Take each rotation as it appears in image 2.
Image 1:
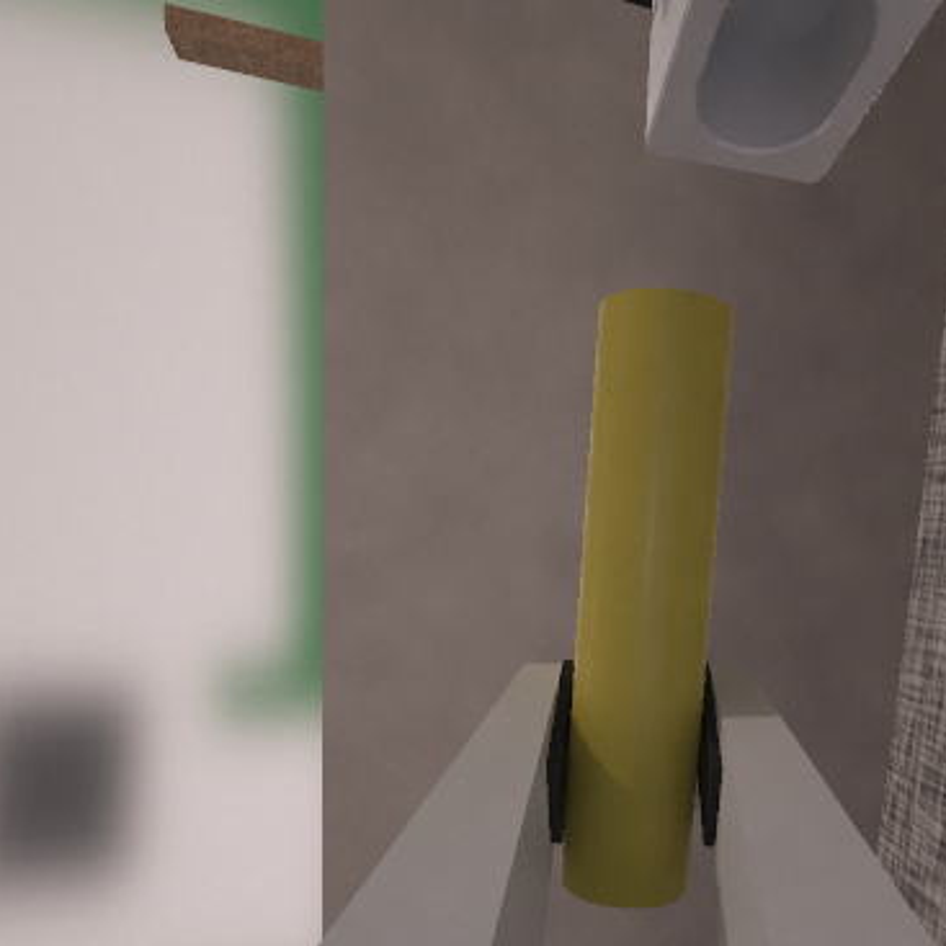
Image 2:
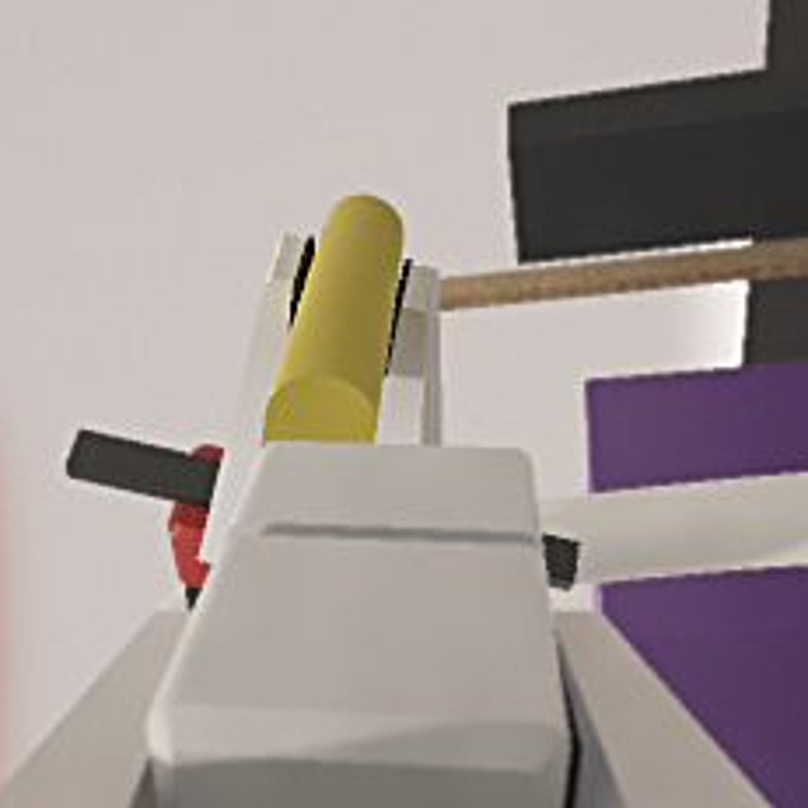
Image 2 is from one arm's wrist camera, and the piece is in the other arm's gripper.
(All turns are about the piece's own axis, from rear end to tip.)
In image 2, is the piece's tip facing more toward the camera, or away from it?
Toward
